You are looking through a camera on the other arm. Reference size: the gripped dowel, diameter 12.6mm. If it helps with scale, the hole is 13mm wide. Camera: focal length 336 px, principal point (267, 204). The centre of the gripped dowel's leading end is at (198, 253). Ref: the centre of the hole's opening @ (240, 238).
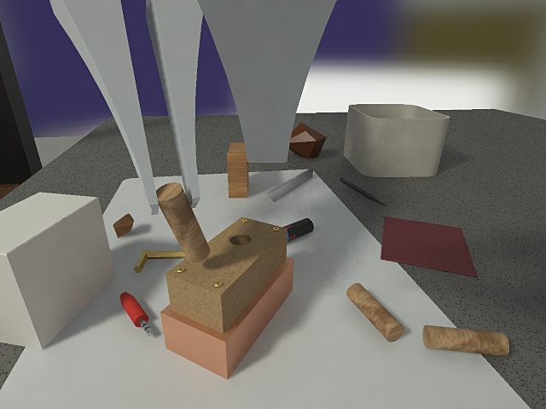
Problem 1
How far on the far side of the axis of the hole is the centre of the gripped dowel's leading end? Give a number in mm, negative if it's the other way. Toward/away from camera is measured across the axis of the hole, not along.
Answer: -27.9
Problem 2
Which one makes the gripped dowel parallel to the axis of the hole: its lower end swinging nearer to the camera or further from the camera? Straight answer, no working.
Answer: Nearer
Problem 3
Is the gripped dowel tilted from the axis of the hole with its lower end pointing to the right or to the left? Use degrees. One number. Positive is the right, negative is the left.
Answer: +14
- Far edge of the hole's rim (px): (239, 233)
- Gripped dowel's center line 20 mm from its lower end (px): (185, 225)
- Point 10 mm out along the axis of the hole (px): (240, 224)
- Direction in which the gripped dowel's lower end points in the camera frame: [0.19, 0.74, 0.64]
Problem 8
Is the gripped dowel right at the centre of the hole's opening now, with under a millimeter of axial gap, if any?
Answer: No
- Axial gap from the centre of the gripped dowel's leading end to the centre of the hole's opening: 9.9 mm
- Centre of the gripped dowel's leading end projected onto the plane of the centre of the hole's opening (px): (199, 268)
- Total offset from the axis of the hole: 36.7 mm
